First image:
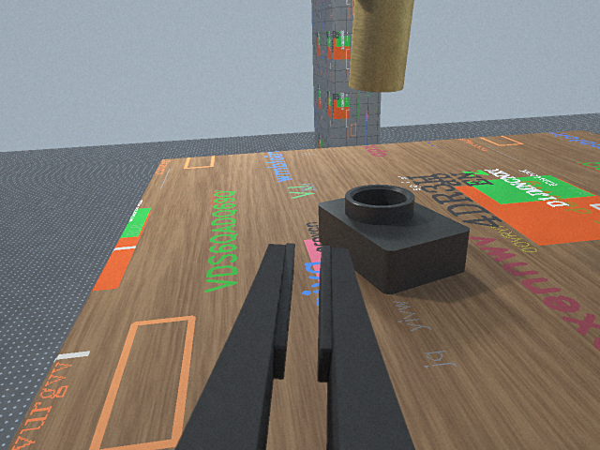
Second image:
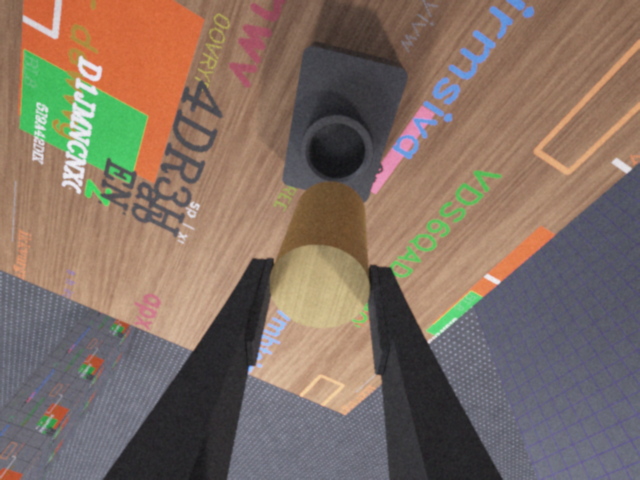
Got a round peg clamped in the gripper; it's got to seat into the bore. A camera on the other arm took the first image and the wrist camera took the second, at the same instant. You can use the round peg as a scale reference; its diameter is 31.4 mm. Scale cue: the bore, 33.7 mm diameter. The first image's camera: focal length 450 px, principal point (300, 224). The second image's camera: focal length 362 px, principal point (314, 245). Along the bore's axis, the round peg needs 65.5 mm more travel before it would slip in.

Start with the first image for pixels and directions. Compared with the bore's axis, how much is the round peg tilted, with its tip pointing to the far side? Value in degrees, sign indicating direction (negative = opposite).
4

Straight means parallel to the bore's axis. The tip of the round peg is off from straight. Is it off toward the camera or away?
away

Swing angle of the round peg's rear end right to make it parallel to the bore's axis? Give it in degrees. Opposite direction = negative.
-4

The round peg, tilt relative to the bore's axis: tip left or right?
left

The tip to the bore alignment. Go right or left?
right

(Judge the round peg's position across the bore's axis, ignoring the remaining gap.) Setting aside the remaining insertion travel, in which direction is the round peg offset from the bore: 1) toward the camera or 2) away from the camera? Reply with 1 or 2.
2

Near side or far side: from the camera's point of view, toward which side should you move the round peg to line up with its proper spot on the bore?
Near side
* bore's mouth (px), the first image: (379, 195)
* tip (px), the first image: (375, 86)
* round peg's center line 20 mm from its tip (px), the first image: (379, 50)
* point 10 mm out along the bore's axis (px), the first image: (380, 179)
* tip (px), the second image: (330, 214)
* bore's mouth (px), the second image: (336, 153)
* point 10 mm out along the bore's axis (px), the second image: (335, 159)
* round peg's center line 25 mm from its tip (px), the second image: (326, 240)
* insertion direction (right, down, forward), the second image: [0.10, -0.56, 0.82]
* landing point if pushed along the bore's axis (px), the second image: (337, 161)
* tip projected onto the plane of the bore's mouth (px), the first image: (372, 193)

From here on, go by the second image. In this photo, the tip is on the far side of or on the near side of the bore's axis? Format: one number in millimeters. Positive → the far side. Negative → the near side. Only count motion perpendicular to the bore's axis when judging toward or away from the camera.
5.0
